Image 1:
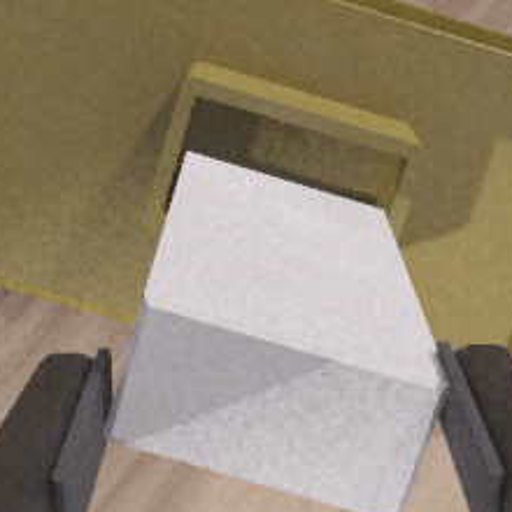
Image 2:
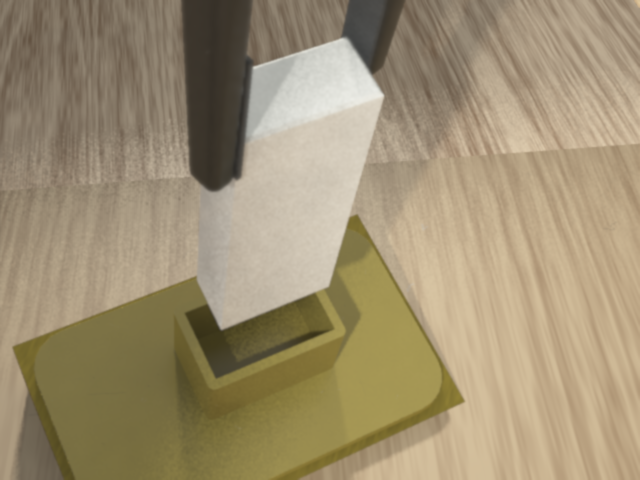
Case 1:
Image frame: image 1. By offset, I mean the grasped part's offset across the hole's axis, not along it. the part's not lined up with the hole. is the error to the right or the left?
to the left

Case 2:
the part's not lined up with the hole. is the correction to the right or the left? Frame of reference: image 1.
to the right

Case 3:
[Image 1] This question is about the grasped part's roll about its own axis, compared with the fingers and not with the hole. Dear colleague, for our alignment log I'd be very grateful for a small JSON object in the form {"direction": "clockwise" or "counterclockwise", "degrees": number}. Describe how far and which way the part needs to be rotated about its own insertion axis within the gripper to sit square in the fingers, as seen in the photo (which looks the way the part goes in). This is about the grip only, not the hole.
{"direction": "counterclockwise", "degrees": 18}

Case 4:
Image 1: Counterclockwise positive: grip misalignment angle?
-18°

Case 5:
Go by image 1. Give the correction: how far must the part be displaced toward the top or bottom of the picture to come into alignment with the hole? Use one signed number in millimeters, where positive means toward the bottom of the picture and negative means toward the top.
-0.7 mm
